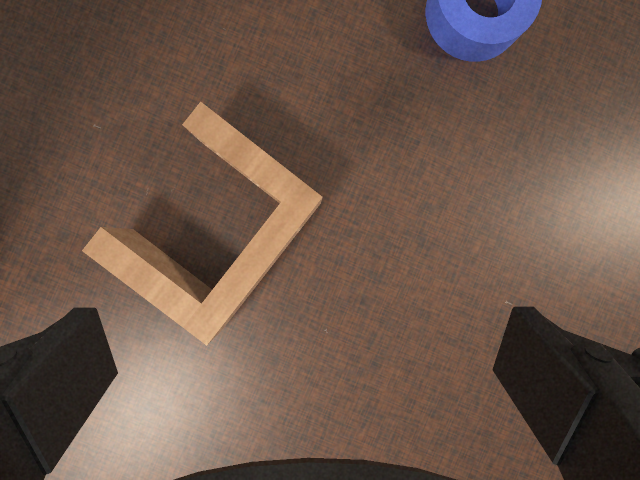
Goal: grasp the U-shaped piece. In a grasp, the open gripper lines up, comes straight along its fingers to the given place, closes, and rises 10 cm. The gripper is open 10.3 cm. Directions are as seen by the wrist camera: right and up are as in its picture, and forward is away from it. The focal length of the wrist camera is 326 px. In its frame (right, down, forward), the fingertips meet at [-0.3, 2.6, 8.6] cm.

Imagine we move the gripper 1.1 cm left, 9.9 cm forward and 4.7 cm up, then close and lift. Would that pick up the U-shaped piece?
Yes.
